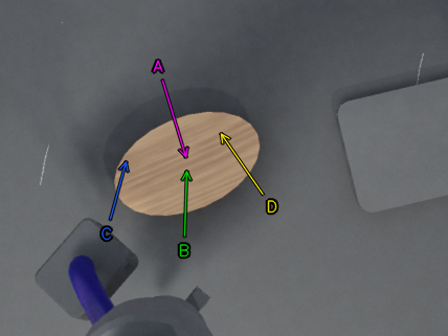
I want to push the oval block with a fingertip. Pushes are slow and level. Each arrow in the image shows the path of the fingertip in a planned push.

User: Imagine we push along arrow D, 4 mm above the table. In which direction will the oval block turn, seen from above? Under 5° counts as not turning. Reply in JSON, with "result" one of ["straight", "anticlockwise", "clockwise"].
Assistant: {"result": "anticlockwise"}
